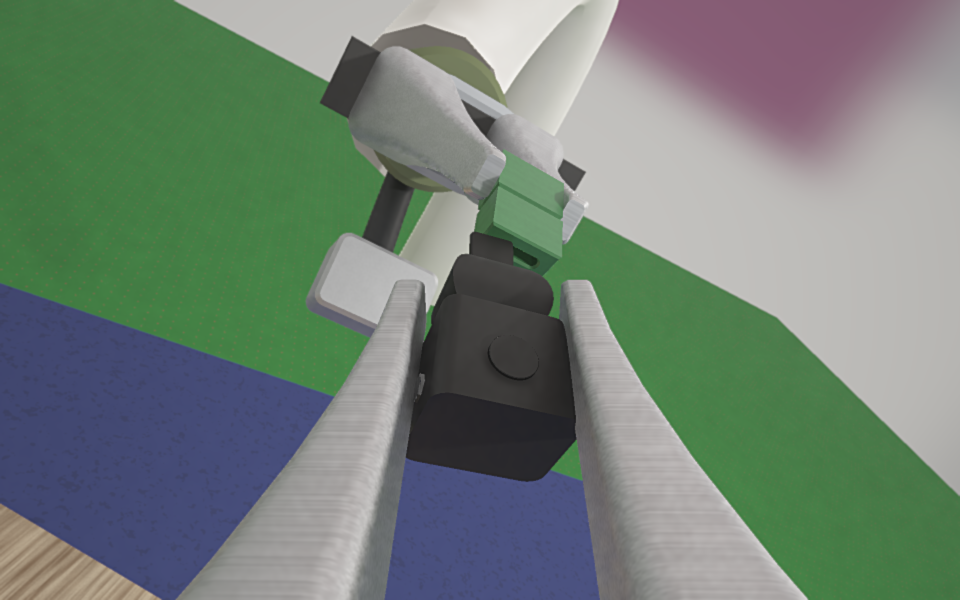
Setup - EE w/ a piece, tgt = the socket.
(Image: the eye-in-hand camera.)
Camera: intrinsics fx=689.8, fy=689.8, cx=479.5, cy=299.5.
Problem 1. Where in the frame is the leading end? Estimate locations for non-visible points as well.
[491, 238]
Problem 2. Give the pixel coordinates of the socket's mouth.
[515, 254]
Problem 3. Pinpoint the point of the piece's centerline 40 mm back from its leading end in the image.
[490, 440]
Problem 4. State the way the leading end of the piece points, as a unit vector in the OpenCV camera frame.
[0.01, -0.74, 0.68]
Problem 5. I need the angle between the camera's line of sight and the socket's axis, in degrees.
42°
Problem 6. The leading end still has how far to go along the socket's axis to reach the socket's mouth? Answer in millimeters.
0.5 mm
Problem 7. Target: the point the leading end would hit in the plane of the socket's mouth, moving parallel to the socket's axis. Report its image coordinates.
[491, 237]
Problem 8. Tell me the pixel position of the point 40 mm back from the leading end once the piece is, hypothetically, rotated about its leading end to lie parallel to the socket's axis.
[463, 433]
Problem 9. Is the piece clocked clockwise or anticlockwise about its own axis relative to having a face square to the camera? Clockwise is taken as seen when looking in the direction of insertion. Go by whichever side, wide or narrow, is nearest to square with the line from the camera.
Clockwise
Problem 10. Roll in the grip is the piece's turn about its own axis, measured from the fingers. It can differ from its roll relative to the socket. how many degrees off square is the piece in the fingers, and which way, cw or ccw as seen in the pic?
20° cw
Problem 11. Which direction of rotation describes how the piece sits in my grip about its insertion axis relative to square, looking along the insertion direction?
Clockwise
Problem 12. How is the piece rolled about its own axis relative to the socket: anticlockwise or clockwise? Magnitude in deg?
Anticlockwise, 11°
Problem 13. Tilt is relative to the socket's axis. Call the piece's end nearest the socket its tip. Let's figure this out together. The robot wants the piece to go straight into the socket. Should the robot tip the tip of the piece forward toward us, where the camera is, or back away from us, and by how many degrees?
Back away from us, 2 degrees.
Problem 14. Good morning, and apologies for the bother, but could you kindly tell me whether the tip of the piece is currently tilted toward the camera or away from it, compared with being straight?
Toward
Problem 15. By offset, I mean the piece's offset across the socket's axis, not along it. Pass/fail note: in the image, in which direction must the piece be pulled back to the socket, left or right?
Right
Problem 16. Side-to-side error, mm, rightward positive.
-4.6 mm
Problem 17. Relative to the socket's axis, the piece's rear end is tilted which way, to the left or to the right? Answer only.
Right
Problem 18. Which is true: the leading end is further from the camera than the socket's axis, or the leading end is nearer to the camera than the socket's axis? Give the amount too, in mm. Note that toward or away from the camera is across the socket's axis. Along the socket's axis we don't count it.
Nearer, 3.4 mm
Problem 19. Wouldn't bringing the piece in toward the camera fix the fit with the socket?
No
